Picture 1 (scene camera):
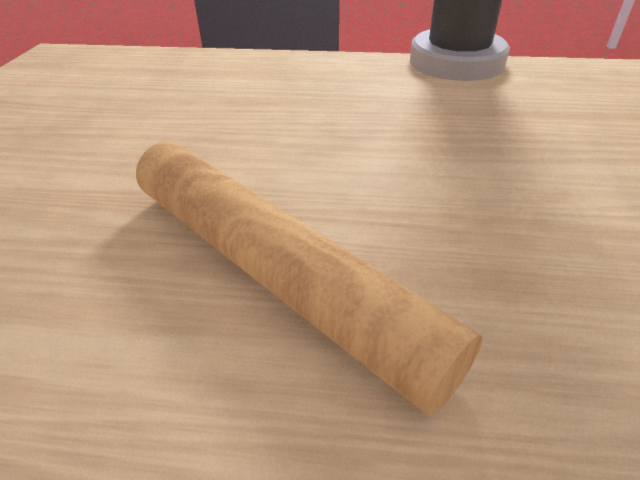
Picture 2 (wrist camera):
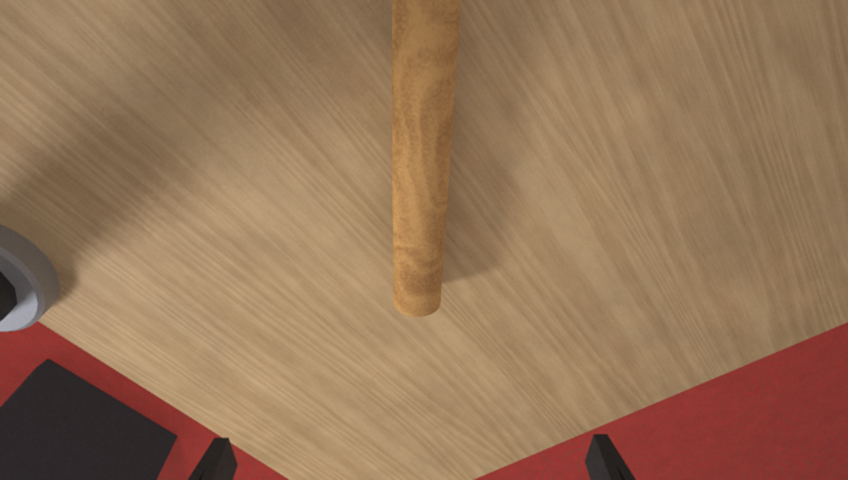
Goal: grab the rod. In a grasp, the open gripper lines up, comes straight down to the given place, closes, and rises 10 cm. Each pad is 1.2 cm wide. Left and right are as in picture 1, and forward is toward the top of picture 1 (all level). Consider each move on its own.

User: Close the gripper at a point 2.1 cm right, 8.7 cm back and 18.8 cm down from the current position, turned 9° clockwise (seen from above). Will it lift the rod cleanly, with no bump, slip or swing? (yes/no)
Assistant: no

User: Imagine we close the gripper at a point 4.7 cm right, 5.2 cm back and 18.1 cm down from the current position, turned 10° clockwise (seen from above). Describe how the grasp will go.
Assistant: It slips out of the fingers as they lift.

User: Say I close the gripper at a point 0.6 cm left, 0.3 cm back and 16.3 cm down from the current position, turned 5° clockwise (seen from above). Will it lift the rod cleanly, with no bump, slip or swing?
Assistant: No.

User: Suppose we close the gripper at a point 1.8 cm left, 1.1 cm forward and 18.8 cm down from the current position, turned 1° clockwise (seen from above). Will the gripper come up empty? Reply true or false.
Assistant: false

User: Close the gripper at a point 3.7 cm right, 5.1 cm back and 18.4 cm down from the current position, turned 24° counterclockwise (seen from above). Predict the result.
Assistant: It slips out of the fingers as they lift.

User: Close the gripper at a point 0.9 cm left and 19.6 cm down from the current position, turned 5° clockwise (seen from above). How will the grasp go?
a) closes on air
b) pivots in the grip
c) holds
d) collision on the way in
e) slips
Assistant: c

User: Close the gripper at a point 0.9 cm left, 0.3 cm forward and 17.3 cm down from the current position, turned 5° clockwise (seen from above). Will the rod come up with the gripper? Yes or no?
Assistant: No

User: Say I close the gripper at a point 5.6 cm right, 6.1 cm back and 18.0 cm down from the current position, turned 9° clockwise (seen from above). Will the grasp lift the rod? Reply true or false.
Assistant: false
